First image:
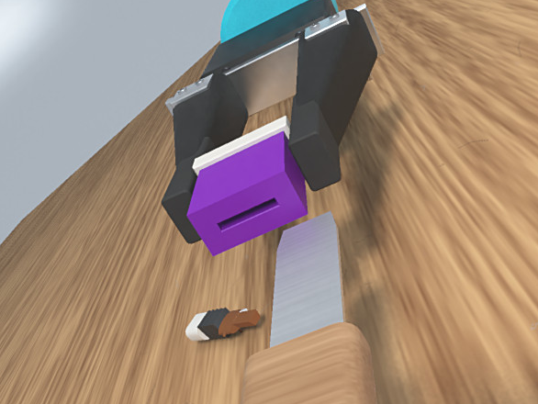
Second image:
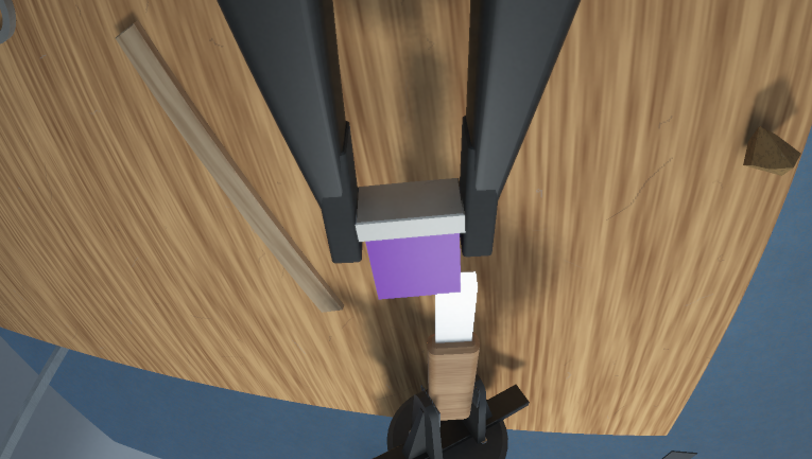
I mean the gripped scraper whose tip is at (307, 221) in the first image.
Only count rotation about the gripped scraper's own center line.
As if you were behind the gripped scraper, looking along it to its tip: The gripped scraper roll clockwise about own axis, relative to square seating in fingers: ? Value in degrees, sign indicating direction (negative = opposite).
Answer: -26
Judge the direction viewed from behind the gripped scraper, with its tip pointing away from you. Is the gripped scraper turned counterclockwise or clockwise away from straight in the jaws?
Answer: Counterclockwise
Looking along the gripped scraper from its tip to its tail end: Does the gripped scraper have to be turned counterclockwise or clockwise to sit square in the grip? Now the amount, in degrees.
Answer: 26 deg counterclockwise
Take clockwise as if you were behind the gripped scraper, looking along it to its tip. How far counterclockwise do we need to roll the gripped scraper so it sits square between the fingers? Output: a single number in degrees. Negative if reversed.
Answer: -26
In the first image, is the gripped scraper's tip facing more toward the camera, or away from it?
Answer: Away
